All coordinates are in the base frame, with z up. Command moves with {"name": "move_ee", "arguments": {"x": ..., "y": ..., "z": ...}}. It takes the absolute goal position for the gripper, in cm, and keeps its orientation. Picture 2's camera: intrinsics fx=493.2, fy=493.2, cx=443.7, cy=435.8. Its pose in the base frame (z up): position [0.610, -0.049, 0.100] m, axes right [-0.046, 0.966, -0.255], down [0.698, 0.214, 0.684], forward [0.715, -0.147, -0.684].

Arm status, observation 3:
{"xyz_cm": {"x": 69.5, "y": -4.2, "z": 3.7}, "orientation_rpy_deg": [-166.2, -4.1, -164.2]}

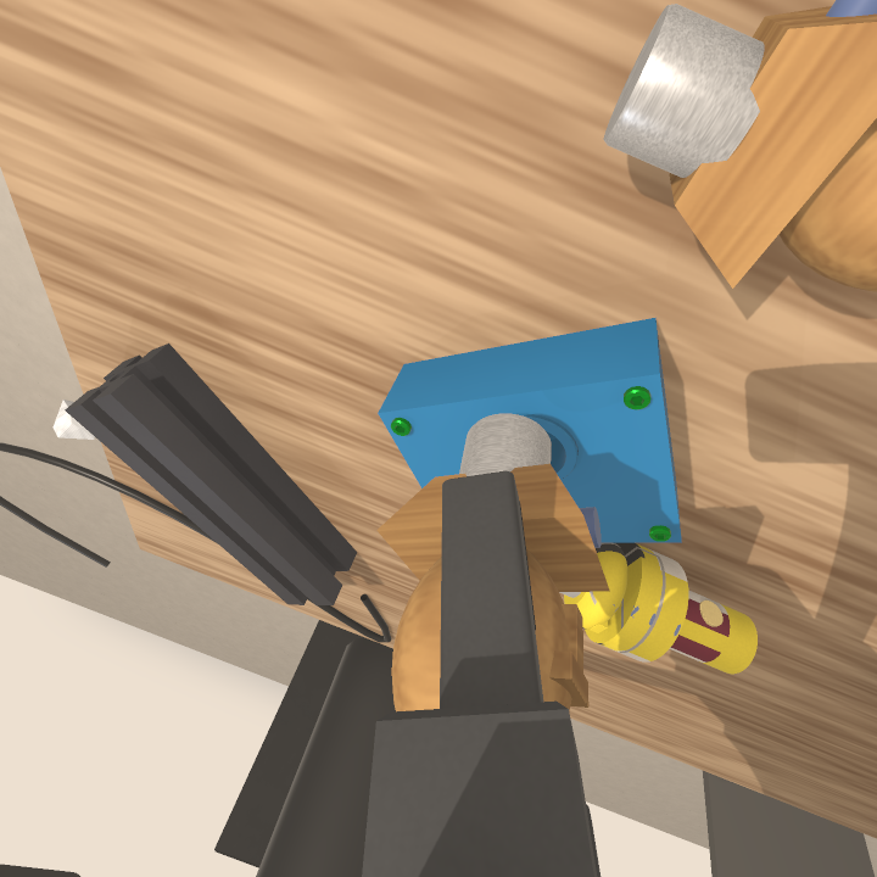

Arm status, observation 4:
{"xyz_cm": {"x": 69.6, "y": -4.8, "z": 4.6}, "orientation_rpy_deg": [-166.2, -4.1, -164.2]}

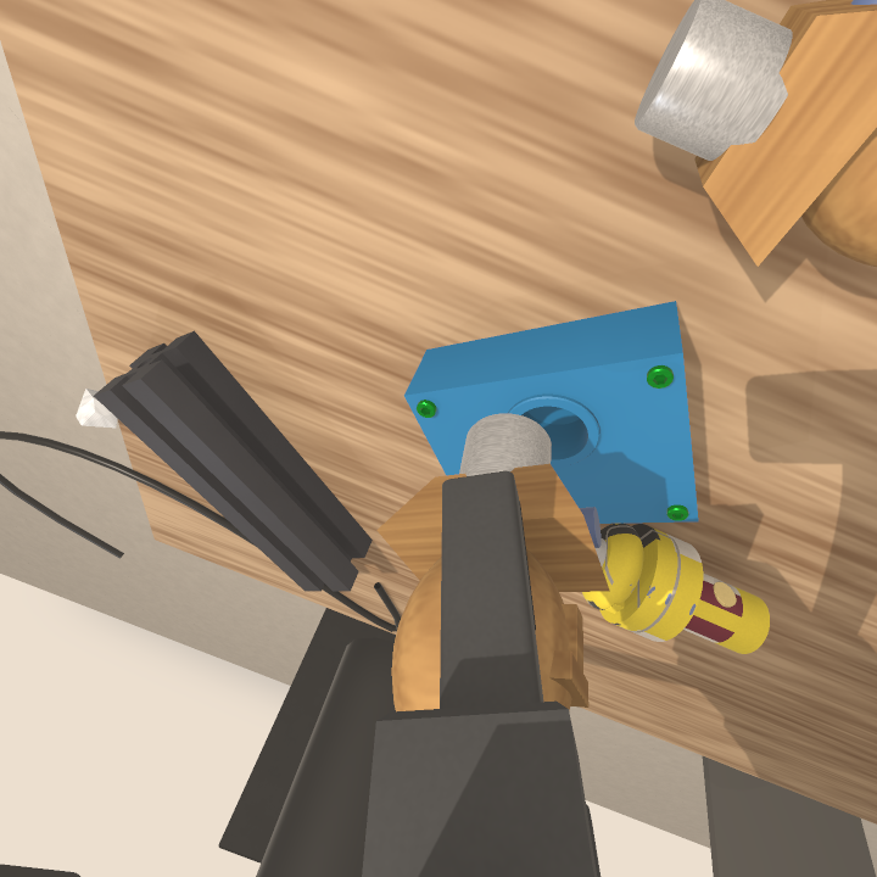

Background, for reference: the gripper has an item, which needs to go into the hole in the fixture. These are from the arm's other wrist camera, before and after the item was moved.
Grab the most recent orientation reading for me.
[-166.2, -4.1, -164.2]
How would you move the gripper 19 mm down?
{"name": "move_ee", "arguments": {"x": 69.6, "y": -4.8, "z": 2.7}}
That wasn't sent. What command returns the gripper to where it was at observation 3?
{"name": "move_ee", "arguments": {"x": 69.5, "y": -4.2, "z": 3.7}}
